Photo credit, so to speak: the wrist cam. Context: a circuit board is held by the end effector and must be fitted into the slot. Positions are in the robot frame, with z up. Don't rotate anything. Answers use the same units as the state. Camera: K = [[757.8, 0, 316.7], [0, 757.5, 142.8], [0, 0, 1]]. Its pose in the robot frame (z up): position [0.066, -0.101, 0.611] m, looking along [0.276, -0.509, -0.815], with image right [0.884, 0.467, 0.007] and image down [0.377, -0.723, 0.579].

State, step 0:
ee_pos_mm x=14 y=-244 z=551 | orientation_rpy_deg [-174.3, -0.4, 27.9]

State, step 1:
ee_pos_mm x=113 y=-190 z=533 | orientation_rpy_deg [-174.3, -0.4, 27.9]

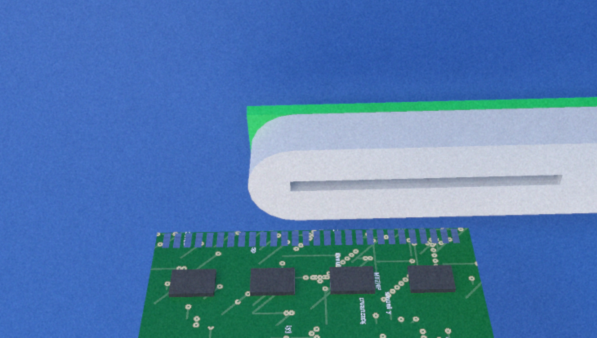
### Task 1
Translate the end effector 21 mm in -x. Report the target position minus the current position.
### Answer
x=-21 y=0 z=0

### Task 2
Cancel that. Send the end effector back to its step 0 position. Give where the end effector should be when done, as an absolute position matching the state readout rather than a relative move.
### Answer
x=14 y=-244 z=551

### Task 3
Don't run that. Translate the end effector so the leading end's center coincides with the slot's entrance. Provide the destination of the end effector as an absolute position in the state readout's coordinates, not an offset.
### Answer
x=139 y=-185 z=508
